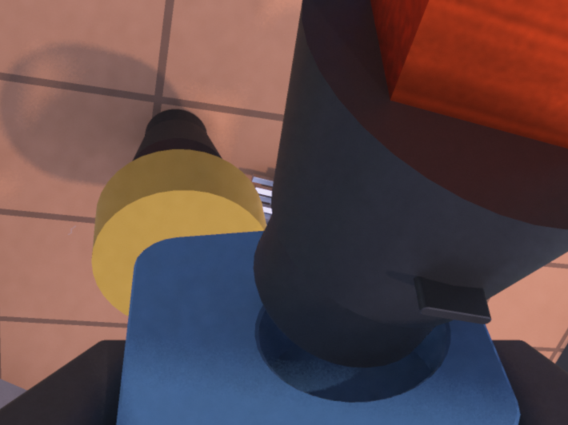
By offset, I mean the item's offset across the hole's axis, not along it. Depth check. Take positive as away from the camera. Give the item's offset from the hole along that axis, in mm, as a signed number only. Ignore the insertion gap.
+1.9
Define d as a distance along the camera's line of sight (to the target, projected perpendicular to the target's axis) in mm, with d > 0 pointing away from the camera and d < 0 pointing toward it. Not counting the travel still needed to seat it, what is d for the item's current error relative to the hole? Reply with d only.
1.9
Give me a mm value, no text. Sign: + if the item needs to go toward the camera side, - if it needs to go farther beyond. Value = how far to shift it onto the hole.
1.9
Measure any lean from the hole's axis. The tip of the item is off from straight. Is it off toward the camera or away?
away
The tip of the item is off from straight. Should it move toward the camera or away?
toward
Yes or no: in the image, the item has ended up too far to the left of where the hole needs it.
Yes
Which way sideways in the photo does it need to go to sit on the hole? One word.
right
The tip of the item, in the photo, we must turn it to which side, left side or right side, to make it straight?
right
